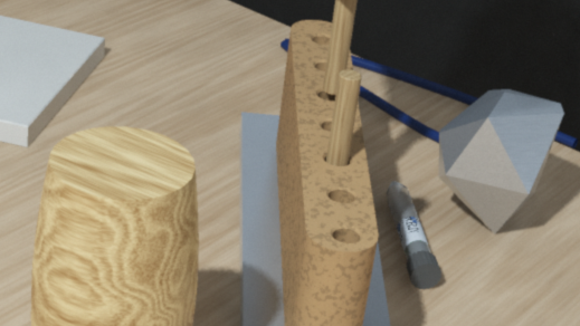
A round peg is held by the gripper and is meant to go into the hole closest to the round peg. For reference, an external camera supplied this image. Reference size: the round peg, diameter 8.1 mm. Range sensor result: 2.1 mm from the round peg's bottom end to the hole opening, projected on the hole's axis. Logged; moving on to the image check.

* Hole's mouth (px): [329, 94]
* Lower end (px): [332, 90]
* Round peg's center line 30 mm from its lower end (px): [343, 21]
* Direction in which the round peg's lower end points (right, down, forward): [-0.14, 0.85, 0.51]
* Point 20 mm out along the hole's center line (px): [336, 49]
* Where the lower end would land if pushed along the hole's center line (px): [332, 95]
